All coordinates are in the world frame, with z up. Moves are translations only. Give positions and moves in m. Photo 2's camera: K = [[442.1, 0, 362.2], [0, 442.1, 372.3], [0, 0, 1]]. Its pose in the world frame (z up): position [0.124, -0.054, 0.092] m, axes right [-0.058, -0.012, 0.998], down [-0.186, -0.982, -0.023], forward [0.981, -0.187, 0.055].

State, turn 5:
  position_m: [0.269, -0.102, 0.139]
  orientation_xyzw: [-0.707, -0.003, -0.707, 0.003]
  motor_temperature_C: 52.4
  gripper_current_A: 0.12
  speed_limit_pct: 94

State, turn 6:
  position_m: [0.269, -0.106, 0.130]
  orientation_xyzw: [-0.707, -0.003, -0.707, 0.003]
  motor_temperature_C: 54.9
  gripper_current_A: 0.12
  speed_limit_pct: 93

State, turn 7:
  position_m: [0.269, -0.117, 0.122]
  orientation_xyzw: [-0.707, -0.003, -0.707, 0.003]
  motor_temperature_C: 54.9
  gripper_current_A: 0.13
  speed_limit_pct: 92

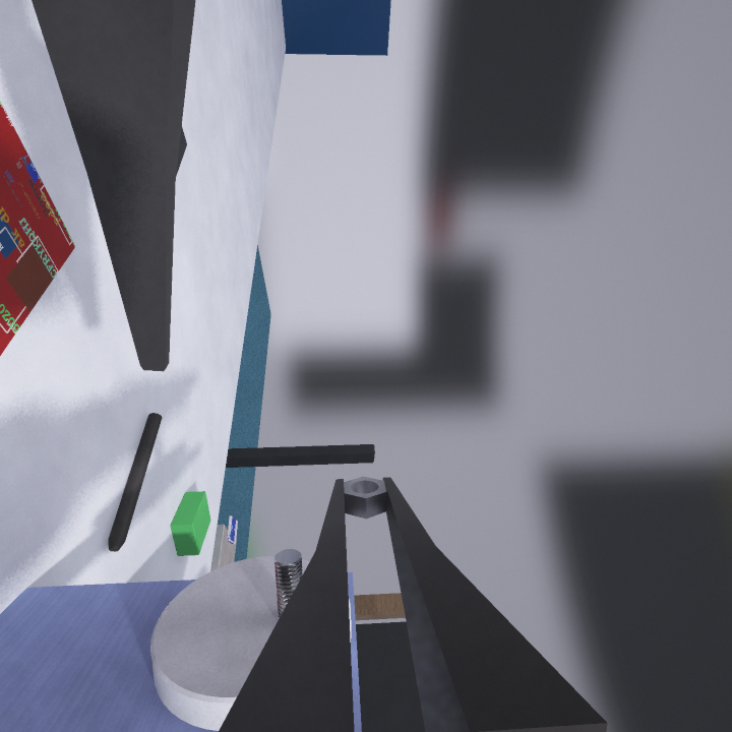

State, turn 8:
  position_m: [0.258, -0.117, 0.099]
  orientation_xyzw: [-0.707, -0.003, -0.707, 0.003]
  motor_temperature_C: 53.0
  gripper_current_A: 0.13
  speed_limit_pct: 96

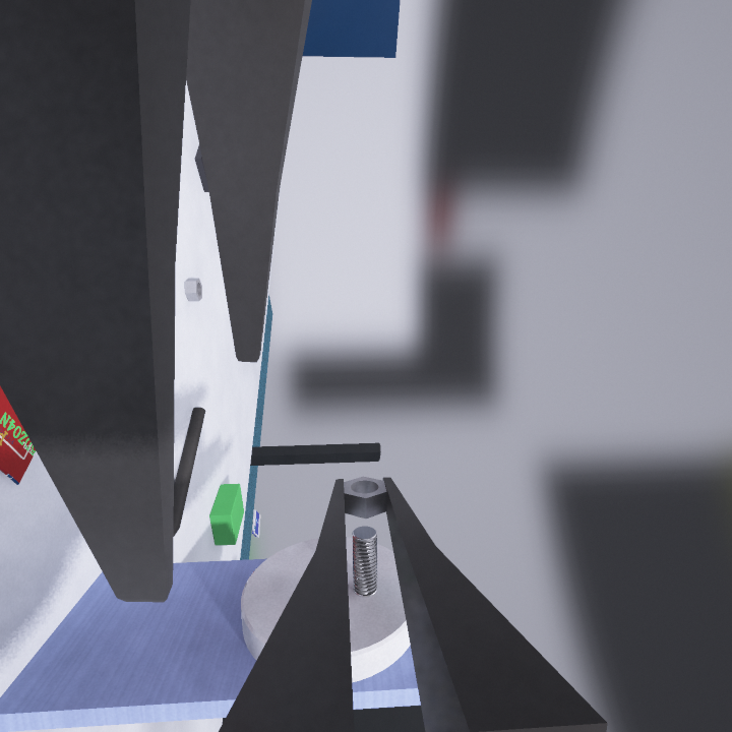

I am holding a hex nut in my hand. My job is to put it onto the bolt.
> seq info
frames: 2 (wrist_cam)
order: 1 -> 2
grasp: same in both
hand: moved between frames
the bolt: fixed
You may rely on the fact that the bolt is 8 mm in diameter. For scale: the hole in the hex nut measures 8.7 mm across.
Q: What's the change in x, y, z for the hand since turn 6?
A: [-0.011, -0.011, -0.031]

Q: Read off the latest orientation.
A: [-0.707, -0.003, -0.707, 0.003]

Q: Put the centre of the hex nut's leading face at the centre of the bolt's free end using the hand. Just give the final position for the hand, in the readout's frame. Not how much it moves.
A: [0.258, -0.126, 0.099]
